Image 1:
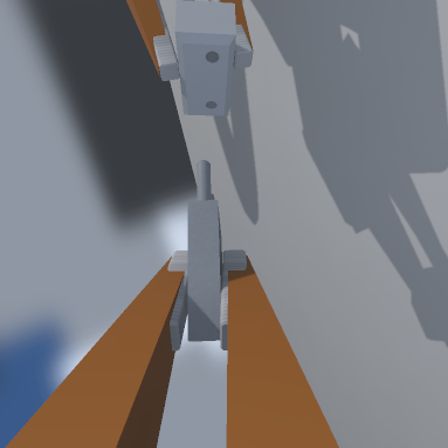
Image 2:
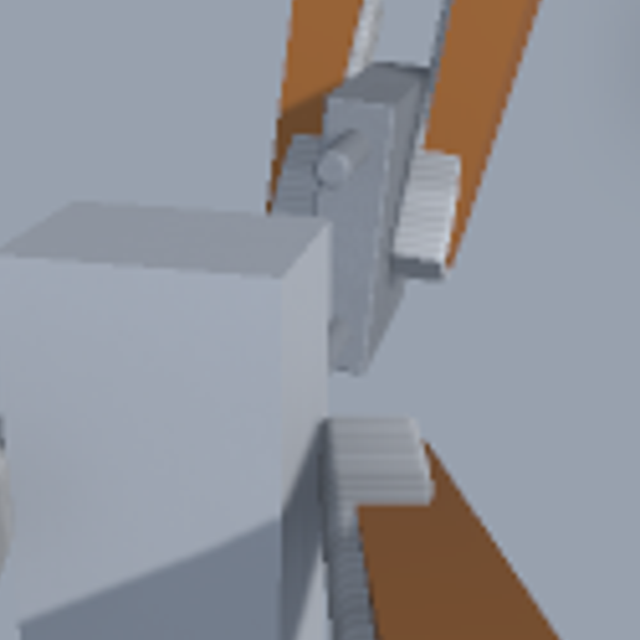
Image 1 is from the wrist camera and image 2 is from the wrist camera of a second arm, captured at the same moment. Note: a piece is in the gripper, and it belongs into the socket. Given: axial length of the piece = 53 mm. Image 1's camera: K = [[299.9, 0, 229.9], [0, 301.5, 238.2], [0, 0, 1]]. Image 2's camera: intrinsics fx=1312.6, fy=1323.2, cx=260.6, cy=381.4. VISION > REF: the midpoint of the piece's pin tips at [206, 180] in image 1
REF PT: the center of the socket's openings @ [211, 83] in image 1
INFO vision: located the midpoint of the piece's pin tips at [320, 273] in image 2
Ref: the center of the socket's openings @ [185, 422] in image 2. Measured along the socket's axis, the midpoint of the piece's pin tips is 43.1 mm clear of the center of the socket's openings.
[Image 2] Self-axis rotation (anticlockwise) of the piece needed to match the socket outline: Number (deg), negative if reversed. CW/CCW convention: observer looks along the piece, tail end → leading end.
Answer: -4.3
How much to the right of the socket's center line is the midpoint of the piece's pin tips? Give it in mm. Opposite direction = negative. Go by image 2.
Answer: 2.2
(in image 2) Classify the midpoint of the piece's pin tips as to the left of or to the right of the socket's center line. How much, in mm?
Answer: right, 2.2 mm
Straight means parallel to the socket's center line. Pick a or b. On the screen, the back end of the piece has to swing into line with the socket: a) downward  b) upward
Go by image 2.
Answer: b
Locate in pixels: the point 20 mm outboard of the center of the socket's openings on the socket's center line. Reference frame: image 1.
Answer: [212, 125]
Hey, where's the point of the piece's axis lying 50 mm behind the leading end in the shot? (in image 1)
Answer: [209, 328]
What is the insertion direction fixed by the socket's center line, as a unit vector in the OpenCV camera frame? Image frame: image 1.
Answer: [-0.03, -0.95, 0.31]
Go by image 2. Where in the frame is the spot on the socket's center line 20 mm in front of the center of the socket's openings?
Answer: [247, 342]
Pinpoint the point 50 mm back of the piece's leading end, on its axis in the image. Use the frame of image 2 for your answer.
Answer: [387, 184]
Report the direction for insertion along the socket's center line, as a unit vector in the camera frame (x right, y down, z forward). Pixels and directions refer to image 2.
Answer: [-0.26, 0.36, -0.90]
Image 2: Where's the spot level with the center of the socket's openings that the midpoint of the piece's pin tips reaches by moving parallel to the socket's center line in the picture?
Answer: [210, 423]
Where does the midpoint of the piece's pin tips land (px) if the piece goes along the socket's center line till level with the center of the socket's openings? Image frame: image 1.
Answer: [206, 83]
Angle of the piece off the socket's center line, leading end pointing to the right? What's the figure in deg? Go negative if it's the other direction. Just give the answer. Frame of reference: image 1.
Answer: -1.0
